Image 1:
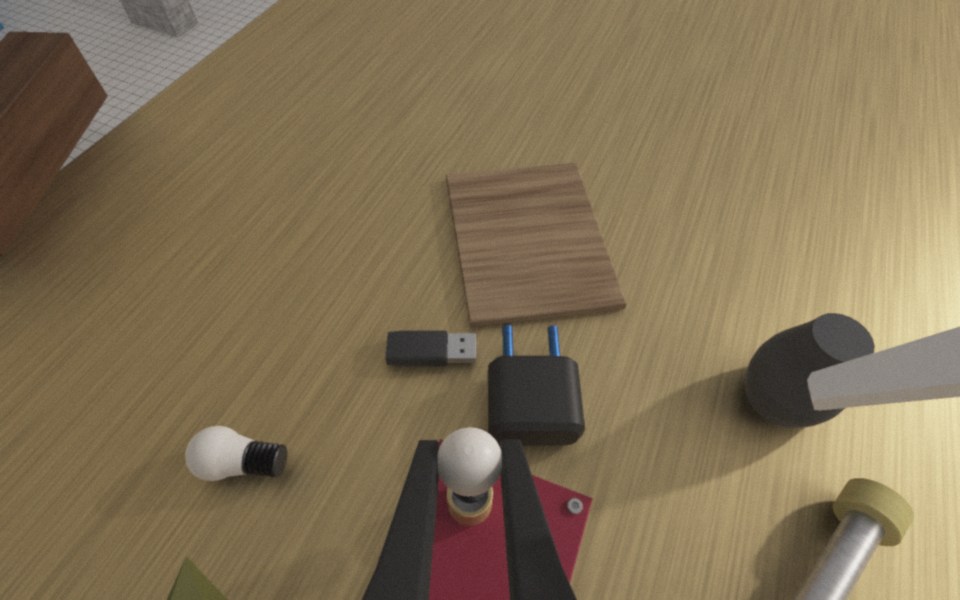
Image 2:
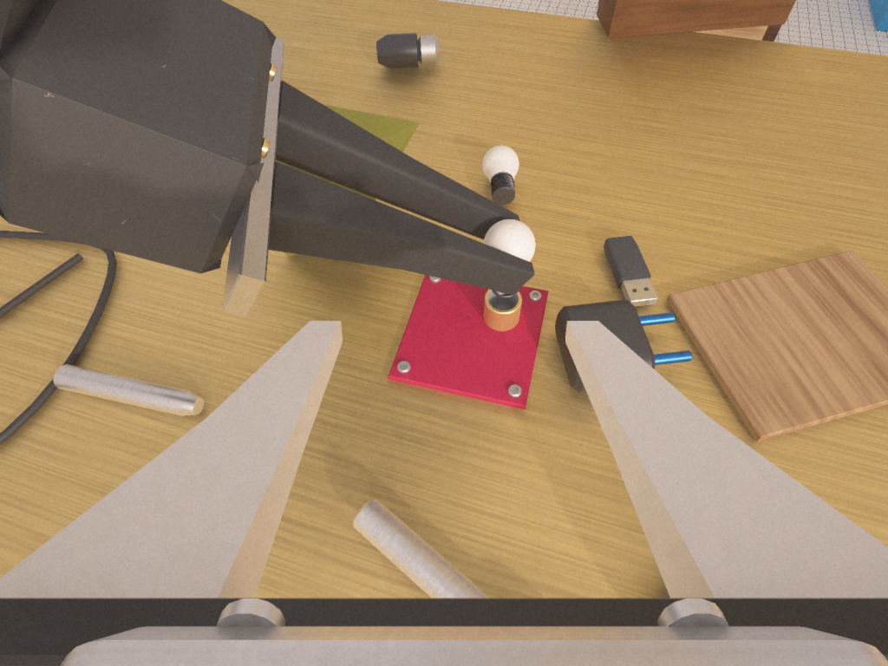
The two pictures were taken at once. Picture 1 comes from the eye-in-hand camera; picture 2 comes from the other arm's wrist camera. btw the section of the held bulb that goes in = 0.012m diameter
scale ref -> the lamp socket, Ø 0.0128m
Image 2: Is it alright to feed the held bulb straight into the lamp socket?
Yes. It's lined up and straight, so push it straight in.
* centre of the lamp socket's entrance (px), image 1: (469, 492)
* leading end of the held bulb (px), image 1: (469, 485)
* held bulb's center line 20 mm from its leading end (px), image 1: (469, 466)
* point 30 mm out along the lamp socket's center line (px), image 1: (469, 464)
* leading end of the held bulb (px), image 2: (504, 287)
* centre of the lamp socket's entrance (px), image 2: (503, 298)
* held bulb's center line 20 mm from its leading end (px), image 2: (508, 253)
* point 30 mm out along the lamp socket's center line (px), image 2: (508, 249)
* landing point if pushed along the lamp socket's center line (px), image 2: (503, 298)
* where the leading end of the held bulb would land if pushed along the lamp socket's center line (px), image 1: (469, 491)
